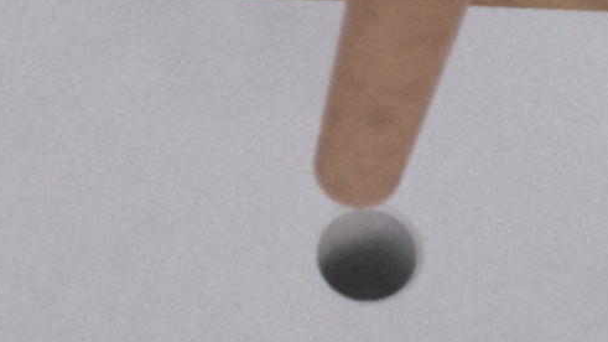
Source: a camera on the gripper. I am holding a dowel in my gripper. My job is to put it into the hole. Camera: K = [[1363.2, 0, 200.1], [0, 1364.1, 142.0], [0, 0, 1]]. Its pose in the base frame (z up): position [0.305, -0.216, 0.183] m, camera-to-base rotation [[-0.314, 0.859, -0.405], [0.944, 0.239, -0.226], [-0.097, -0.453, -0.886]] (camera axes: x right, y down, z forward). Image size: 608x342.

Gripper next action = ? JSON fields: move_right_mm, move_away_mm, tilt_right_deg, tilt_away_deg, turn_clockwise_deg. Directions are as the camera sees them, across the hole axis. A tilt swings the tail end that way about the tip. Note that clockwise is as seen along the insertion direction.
{"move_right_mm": 1.2, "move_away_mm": 1.2, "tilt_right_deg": -6, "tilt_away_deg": 4, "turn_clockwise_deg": 0}
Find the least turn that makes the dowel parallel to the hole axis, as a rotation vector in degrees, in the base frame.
[7, -3, 0]
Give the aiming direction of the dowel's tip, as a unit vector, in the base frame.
[-0.05, -0.12, -0.99]
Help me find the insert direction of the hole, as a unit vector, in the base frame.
[0.00, 0.00, -1.00]
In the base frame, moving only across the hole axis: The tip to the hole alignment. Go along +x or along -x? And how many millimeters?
1.4 mm -x
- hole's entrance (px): (366, 252)
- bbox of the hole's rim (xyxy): [316, 206, 416, 299]
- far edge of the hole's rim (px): (367, 206)
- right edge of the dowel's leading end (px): (395, 170)
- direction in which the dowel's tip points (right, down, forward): [0.00, 0.38, 0.93]
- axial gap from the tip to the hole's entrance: 25.3 mm
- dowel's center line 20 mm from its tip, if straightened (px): (358, 72)
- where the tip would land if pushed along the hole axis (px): (356, 261)
